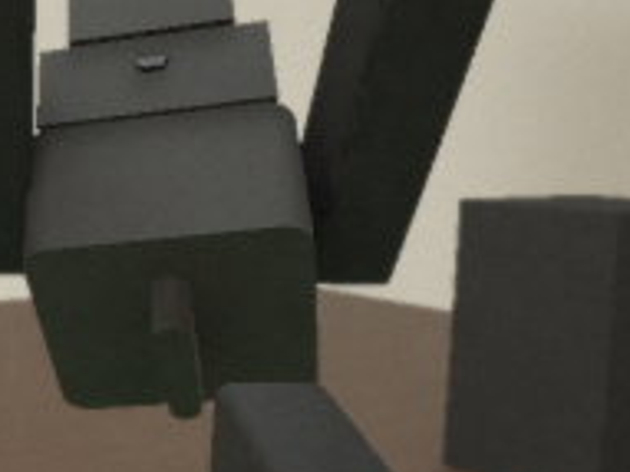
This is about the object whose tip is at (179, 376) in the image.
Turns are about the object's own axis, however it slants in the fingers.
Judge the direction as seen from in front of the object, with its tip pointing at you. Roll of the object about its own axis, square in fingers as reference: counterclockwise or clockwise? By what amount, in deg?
11.1 degrees counterclockwise
